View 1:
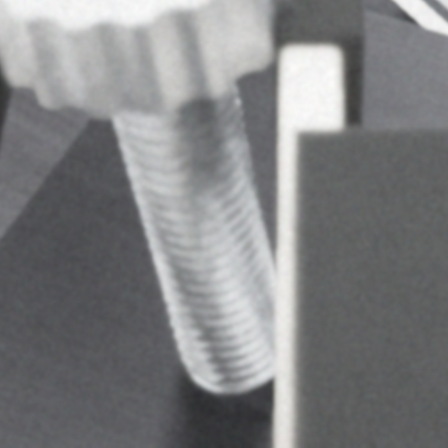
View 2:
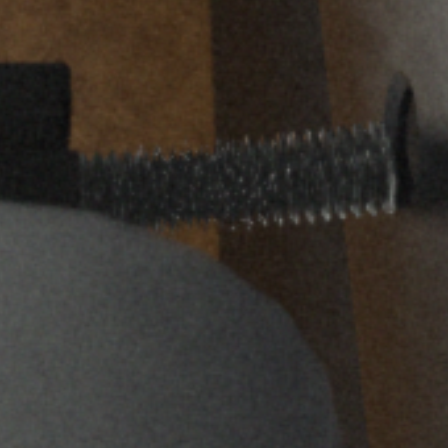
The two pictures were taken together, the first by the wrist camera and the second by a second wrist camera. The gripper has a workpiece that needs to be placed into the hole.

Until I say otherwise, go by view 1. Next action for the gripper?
Swing the workpiece's rear end 7 degrees right, pivoting on its leading end. Shift the workpiece 4.4 mm right. Then push it straight in.
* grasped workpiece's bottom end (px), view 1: (236, 349)
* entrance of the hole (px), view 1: (276, 353)
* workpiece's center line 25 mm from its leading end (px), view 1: (200, 205)
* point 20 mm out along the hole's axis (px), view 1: (273, 239)
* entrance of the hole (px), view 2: (399, 139)
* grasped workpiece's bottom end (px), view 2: (388, 167)
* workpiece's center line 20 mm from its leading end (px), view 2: (226, 184)
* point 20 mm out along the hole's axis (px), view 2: (234, 142)
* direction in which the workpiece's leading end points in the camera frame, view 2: [0.99, -0.11, -0.08]
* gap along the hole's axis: 0.8 mm
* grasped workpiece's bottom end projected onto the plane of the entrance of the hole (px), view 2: (394, 167)
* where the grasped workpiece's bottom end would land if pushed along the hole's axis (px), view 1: (236, 353)
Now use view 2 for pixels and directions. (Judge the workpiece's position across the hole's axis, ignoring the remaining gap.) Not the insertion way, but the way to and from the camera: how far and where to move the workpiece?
2.9 mm closer to the camera
